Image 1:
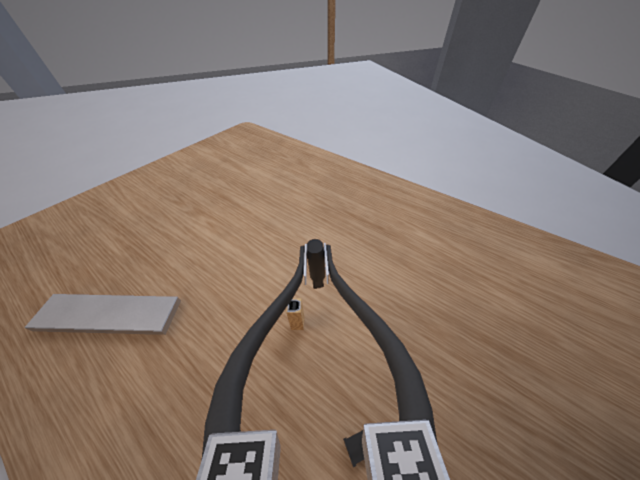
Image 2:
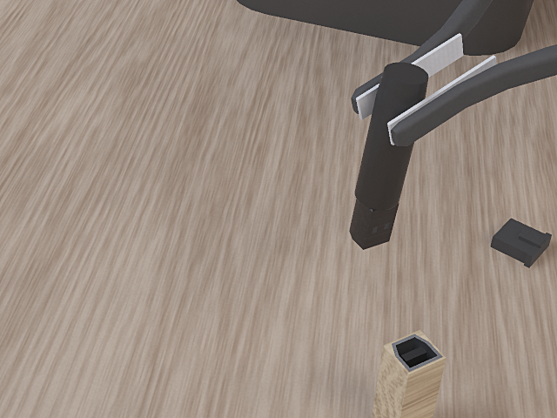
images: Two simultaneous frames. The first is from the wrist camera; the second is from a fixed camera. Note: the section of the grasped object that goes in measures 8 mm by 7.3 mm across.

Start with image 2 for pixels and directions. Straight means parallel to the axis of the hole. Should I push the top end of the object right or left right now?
Left
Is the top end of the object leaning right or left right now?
Right
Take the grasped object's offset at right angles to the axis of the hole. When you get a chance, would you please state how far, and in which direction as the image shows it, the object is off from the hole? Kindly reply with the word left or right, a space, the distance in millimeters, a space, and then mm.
left 15.7 mm
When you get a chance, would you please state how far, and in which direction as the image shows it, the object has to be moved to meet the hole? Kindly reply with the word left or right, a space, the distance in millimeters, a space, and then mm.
right 15.7 mm
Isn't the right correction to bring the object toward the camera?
Yes
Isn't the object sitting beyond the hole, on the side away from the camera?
Yes
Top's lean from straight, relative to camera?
3° away from the camera.
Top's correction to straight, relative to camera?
3° toward the camera.
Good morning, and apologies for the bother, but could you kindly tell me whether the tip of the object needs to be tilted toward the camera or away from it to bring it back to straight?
Away
